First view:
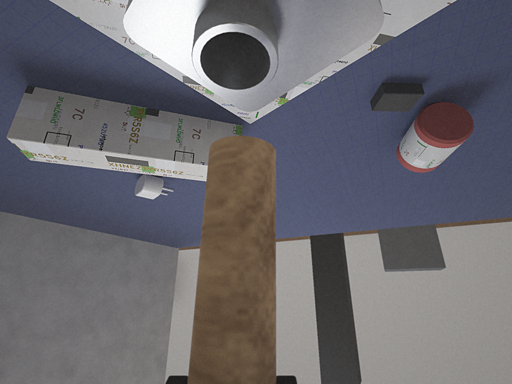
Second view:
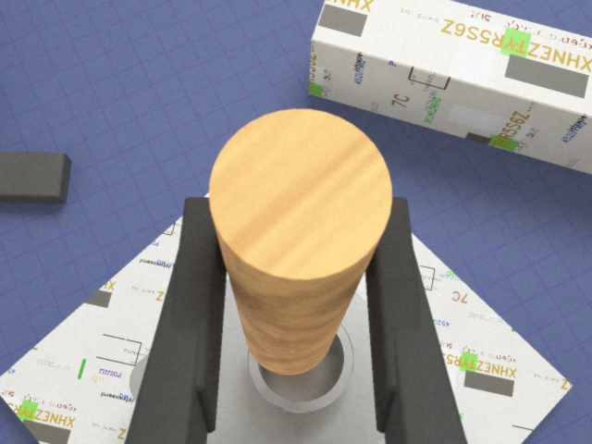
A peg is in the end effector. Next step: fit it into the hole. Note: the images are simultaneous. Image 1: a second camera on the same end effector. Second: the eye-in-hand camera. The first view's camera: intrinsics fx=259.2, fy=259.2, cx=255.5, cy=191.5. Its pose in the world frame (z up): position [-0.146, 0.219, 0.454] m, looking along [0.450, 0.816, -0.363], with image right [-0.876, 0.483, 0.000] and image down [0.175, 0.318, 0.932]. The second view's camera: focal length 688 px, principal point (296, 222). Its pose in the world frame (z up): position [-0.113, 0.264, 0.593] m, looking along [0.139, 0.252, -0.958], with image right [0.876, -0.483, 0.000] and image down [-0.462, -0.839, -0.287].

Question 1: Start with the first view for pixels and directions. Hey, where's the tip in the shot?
(242, 153)
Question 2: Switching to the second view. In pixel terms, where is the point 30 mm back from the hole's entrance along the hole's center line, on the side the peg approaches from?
(301, 346)
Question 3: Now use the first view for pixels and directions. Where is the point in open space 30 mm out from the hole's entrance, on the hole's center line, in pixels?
(233, 127)
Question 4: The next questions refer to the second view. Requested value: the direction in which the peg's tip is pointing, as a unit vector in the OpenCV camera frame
[-0.02, 0.33, 0.94]
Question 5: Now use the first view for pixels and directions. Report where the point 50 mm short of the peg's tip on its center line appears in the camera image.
(235, 305)
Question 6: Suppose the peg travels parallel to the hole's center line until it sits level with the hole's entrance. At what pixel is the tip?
(244, 71)
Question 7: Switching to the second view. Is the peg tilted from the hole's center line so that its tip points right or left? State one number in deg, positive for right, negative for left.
-1
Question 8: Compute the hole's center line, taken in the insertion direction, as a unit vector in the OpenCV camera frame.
[0.00, 0.29, 0.96]
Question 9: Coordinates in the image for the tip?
(288, 330)
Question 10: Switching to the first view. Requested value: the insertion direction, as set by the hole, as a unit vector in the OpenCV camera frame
[0.00, -0.93, 0.36]
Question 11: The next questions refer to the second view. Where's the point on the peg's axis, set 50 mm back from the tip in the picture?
(292, 285)
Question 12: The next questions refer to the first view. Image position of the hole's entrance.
(235, 64)
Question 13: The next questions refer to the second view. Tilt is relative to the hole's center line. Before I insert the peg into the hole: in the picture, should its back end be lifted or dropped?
Dropped
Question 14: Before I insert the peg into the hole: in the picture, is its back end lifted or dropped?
Lifted
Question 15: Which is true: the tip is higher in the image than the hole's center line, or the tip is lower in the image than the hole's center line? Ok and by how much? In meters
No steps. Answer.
Higher, 0.0034 m
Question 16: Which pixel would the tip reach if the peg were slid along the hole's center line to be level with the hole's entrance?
(290, 346)
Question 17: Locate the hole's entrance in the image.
(300, 357)
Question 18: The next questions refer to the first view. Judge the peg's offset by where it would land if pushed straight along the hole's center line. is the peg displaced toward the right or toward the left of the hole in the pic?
toward the right
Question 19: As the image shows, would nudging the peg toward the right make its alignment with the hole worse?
Yes
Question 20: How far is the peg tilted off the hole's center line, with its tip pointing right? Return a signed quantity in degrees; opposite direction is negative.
1
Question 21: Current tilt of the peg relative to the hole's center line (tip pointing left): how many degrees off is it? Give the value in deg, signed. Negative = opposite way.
-1
